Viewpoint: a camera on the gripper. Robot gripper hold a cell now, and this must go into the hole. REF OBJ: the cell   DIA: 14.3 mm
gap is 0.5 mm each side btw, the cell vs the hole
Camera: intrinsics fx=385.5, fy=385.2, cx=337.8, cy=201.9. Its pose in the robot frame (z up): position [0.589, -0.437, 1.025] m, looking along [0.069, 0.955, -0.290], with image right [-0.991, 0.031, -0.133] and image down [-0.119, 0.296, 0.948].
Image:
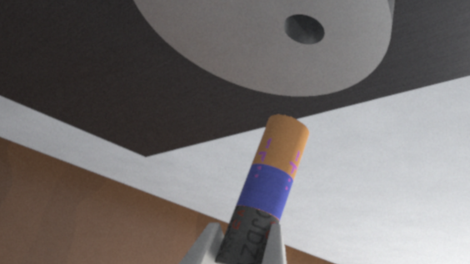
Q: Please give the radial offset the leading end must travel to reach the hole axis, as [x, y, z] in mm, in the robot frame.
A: [1.2, -0.4, 0.0]
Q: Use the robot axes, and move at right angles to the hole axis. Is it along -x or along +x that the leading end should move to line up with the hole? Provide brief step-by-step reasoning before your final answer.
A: Move right ≈ -1.3 mm, along [-0.97, 0.24, 0.00]
Move farther from the camera ≈ -0.1 mm, along [0.24, 0.97, 0.00]
x: -1.3 × -0.97 + -0.1 × 0.24 = 1.2 mm
=> +x
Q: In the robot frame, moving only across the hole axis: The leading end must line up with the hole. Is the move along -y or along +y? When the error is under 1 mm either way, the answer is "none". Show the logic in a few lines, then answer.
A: Move right ≈ -1.3 mm, along [-0.97, 0.24, 0.00]
Move farther from the camera ≈ -0.1 mm, along [0.24, 0.97, 0.00]
y: -1.3 × 0.24 + -0.1 × 0.97 = -0.4 mm
=> none
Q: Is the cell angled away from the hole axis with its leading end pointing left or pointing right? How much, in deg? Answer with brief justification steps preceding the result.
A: Leading end at (289, 126)
30 mm back along its center line: (259, 208)
If it were straight, that would be at (273, 211)
The difference has a component of 13.6 px left
At about 3.26 px/mm, that's 13.6 / 3.26 = 4.2 mm
Its back end leans asin(4.2 / 30) = 8° that way, so its leading end points right
=> Right, 8°
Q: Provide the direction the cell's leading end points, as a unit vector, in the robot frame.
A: [-0.14, 0.03, -0.99]
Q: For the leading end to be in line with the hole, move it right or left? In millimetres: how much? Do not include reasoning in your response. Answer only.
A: Left, 1.3 mm
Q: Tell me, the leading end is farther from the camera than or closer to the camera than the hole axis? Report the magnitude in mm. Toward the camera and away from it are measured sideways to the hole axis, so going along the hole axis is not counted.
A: Farther, 0.1 mm
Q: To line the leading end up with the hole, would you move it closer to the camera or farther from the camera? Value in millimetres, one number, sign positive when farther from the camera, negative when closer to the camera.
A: -0.1
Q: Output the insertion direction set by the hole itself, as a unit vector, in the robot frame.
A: [0.00, 0.00, -1.00]
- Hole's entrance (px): (304, 30)
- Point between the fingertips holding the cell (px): (248, 233)
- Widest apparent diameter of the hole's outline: 43 px
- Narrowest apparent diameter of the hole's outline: 29 px
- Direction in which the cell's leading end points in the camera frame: [0.27, -0.91, 0.31]
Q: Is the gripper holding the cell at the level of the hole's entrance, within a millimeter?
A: No
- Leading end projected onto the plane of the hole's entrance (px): (307, 31)
